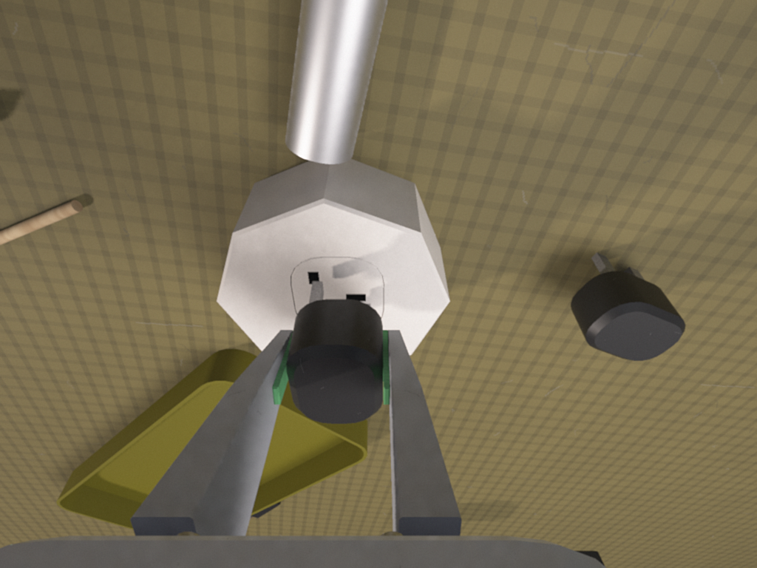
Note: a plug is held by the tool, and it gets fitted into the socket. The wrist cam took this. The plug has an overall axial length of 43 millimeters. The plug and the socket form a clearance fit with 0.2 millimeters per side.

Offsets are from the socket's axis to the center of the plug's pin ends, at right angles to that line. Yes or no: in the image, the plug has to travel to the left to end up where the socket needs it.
Yes

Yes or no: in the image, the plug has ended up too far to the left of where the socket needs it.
No
